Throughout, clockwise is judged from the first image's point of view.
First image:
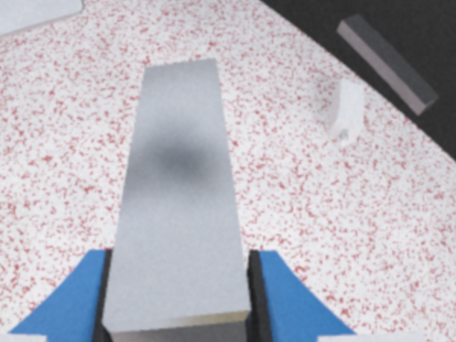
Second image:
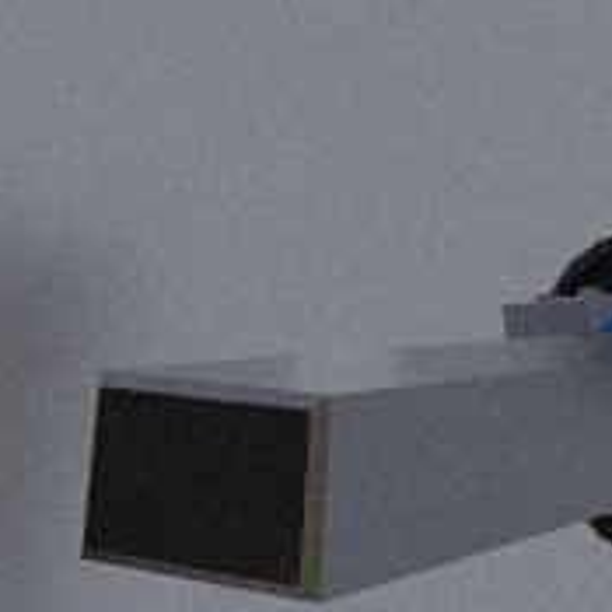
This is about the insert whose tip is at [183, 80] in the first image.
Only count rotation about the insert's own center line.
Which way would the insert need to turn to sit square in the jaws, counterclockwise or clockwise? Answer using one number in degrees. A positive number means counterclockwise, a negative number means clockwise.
-8

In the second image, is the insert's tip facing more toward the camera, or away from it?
Toward

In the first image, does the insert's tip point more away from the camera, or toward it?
Away
